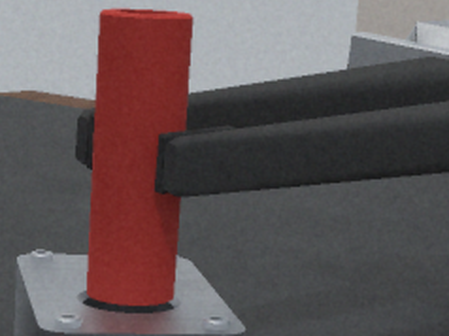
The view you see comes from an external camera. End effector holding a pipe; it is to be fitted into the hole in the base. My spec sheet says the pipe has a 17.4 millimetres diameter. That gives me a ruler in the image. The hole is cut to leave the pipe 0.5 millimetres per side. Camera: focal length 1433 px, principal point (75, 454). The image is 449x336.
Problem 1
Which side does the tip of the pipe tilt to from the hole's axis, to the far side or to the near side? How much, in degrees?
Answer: 0°
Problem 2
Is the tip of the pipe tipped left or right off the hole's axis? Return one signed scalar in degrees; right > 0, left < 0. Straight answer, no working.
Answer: 0
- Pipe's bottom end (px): (130, 294)
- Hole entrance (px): (128, 299)
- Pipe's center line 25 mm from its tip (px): (137, 167)
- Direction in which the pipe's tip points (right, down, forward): [-0.04, 0.94, 0.35]
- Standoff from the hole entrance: 1.1 mm
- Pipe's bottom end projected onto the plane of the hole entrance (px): (129, 299)
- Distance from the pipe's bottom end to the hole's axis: 0.2 mm
